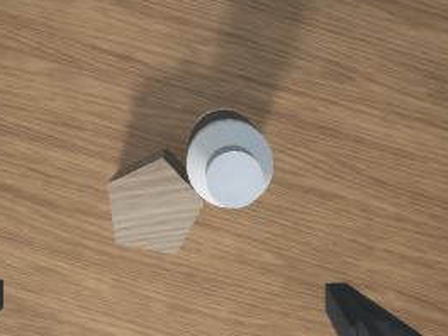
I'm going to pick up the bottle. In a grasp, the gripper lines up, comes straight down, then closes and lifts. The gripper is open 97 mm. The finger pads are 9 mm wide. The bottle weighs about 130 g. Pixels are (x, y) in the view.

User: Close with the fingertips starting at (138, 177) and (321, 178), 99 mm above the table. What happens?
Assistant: It's held firmly, and lifts cleanly.
